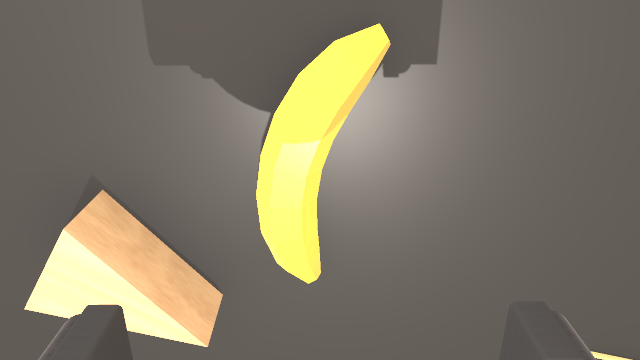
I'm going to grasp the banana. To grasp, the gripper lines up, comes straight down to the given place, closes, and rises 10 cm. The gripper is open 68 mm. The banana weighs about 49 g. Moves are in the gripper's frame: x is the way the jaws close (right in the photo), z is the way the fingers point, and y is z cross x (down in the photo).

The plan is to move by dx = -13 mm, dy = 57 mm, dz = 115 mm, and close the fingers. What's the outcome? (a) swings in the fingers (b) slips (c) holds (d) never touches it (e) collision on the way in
d

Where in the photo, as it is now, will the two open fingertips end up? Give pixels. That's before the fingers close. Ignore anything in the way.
(212, 265) and (361, 264)

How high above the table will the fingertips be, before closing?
28 mm

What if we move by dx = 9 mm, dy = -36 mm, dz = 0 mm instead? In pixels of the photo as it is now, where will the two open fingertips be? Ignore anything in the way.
(155, 169) and (592, 167)
